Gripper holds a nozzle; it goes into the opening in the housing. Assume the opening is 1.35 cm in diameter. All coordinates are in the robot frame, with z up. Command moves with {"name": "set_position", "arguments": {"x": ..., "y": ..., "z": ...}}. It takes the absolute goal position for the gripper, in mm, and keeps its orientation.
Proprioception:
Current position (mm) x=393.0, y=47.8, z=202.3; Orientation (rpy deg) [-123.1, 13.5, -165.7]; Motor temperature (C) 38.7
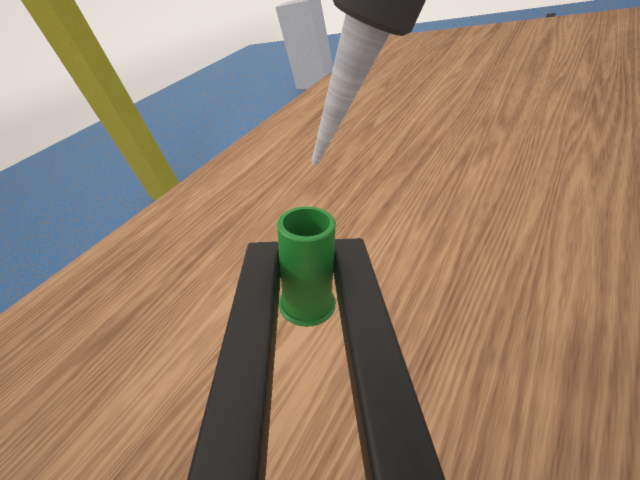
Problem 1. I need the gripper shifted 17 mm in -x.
{"name": "set_position", "arguments": {"x": 376.0, "y": 47.8, "z": 202.3}}
